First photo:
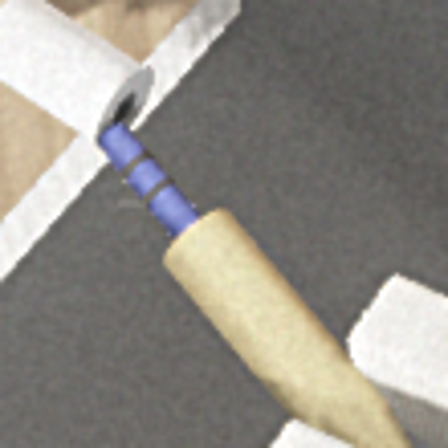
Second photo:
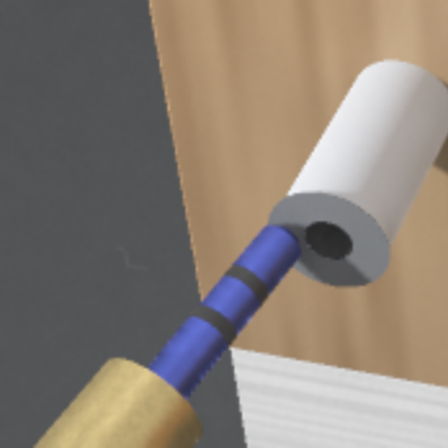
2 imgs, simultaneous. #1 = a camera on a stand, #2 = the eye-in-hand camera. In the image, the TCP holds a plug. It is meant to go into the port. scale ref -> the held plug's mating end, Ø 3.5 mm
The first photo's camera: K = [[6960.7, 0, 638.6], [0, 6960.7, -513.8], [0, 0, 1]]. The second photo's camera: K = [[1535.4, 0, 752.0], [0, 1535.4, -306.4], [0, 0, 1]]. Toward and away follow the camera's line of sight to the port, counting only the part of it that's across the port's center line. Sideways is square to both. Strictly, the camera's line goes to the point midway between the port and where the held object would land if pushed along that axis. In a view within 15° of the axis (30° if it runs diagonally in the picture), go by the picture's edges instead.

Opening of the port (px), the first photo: (124, 107)
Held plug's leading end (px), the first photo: (108, 131)
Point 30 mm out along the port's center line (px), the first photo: (367, 269)
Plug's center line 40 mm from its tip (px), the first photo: (362, 437)
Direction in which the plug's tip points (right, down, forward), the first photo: [-0.63, -0.70, 0.32]
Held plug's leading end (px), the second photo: (286, 236)
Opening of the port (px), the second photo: (329, 240)
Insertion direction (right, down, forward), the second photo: [0.17, -0.45, 0.88]
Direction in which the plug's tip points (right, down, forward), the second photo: [0.41, -0.52, 0.75]
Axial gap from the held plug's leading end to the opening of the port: 0.5 mm
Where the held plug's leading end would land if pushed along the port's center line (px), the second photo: (289, 231)
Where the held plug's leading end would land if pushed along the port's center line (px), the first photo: (104, 129)
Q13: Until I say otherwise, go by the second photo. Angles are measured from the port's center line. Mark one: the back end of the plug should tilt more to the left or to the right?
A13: right
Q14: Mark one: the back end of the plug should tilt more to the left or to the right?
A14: right
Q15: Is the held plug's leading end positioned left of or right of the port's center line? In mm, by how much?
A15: Left, 2.9 mm
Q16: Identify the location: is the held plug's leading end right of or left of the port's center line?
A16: Left
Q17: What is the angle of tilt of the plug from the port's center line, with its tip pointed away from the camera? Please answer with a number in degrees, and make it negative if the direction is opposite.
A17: -12.9
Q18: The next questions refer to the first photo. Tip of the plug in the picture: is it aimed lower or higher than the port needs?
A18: higher
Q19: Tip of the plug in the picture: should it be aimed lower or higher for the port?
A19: lower
